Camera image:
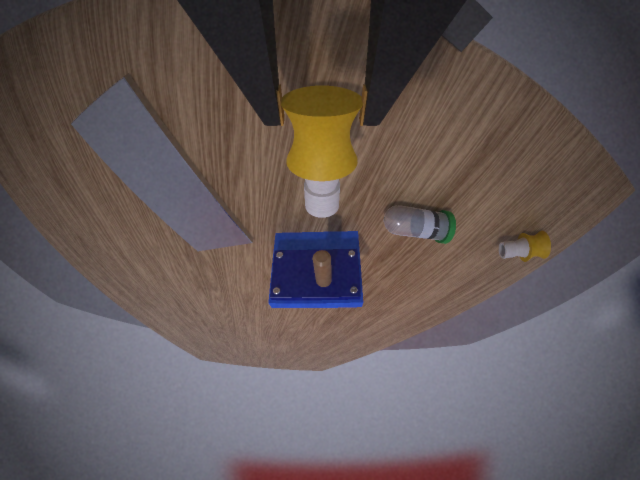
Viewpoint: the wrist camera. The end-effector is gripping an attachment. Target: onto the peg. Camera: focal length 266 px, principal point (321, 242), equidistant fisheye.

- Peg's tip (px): (321, 256)
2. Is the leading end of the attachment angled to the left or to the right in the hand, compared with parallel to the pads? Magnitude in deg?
0°
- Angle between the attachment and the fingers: 9°
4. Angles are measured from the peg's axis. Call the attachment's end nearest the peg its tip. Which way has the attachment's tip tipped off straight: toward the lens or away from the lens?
Toward the lens, by 4°.
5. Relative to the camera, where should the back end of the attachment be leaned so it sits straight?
Toward the camera
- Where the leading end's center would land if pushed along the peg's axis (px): (324, 248)
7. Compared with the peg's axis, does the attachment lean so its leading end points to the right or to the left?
Left
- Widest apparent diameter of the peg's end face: 13 px
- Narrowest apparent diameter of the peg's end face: 11 px
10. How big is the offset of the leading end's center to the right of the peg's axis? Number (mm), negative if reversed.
2.6
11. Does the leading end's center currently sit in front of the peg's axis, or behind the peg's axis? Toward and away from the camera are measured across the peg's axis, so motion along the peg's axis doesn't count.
Behind
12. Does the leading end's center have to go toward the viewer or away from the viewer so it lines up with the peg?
Toward
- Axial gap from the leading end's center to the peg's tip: 46.6 mm
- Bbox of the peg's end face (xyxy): [315, 251, 328, 262]
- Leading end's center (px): (322, 205)
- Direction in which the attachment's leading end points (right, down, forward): [0.00, 0.59, 0.80]
